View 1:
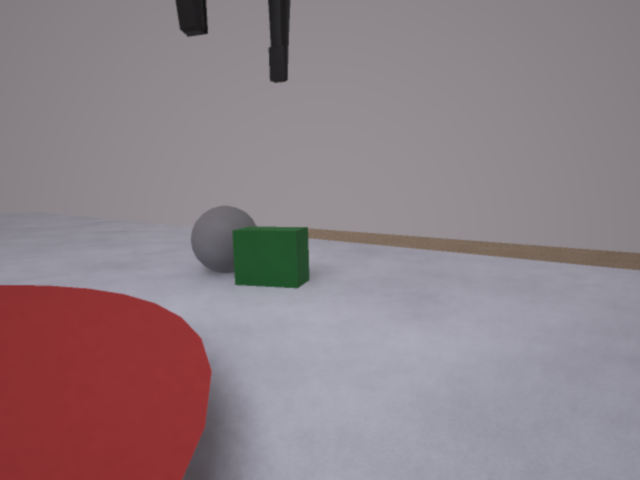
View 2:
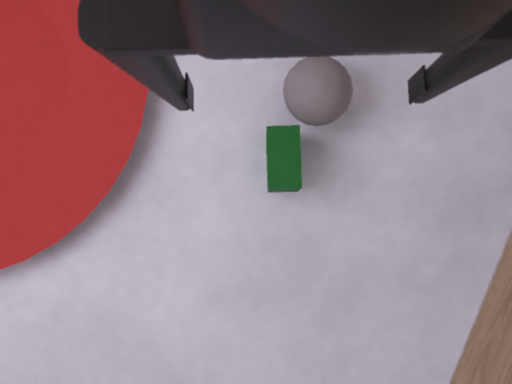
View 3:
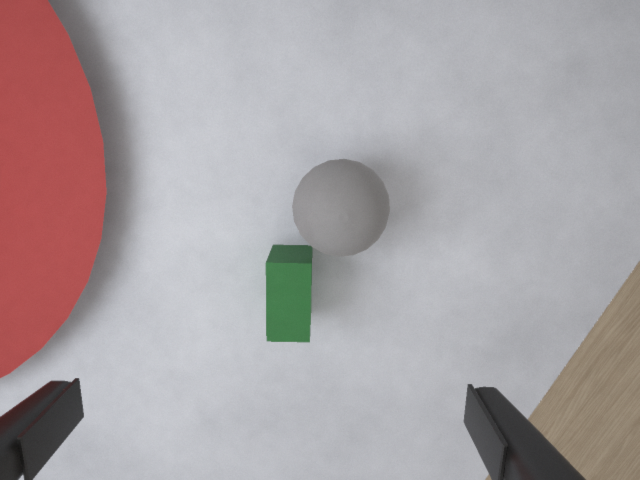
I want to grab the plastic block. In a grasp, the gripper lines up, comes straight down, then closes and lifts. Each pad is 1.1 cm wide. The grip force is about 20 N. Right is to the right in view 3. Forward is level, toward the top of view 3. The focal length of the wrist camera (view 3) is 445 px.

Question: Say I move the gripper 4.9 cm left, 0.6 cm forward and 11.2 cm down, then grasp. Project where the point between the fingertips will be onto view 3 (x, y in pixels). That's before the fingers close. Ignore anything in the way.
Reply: [195, 253]

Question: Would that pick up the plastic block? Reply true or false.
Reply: false

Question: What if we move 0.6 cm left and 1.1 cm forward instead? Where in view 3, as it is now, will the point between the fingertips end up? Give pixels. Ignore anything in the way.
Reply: [249, 358]

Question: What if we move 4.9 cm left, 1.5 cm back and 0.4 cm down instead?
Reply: [89, 441]

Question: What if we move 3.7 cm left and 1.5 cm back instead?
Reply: [131, 450]
